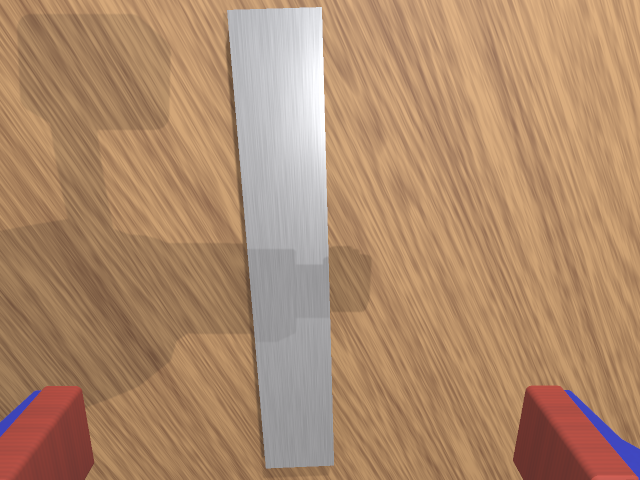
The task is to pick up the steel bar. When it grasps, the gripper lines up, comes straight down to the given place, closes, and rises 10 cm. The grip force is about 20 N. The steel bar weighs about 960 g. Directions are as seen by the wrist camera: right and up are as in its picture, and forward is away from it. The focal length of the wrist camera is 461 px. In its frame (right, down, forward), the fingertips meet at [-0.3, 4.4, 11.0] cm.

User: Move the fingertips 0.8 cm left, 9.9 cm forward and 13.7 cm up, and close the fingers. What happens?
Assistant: It swings in the fingers, since they grip too far from its center of mass.

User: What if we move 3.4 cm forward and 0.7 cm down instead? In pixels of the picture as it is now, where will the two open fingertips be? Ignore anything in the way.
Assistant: [144, 404] and [471, 404]
